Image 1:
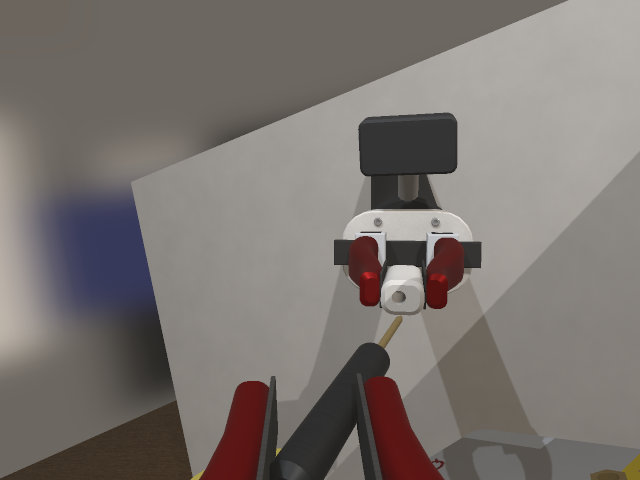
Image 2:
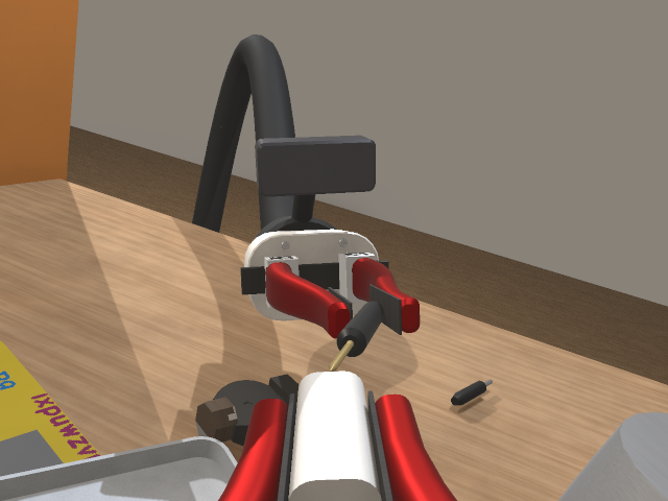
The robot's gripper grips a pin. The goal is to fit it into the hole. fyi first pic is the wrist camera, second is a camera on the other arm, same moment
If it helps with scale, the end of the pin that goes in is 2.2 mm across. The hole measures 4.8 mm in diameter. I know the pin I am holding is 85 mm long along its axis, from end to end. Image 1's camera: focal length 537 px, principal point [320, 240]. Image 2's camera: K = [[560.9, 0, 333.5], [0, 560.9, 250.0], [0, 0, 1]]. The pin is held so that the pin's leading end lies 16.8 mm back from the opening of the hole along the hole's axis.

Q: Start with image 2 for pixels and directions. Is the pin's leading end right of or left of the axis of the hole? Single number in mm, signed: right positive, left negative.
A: -1.3
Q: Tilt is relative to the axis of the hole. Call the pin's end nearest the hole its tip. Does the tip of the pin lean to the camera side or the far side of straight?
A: It leans to the camera side, by 9°.
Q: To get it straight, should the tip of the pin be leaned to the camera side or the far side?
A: Lean it 9° to the far side.
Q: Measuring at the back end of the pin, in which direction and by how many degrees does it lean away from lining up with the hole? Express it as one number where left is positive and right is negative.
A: -12°
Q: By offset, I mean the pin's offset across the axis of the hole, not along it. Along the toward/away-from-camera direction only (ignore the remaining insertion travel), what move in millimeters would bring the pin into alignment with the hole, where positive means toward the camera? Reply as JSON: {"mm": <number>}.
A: {"mm": 2.5}
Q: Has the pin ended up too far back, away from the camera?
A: Yes
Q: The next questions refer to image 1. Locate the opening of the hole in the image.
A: [398, 297]
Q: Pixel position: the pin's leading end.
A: [401, 315]
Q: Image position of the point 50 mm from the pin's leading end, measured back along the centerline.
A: [349, 393]
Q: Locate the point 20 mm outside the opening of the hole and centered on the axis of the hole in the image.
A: [397, 310]
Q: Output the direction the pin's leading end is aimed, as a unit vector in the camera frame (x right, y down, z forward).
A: [0.38, -0.23, 0.90]
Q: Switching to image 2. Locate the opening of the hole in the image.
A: [336, 392]
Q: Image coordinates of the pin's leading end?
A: [330, 370]
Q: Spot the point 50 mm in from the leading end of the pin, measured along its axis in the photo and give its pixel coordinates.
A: [360, 330]
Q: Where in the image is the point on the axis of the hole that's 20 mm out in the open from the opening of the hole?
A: [334, 356]
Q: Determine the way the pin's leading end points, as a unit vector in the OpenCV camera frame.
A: [-0.20, 0.07, -0.98]
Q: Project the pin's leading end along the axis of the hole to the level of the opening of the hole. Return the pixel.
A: [331, 402]
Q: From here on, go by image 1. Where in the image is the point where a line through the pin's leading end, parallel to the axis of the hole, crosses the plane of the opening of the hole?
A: [402, 304]
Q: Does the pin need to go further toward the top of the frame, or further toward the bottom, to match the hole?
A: Further toward the top
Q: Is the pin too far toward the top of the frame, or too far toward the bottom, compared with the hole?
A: Too far toward the bottom
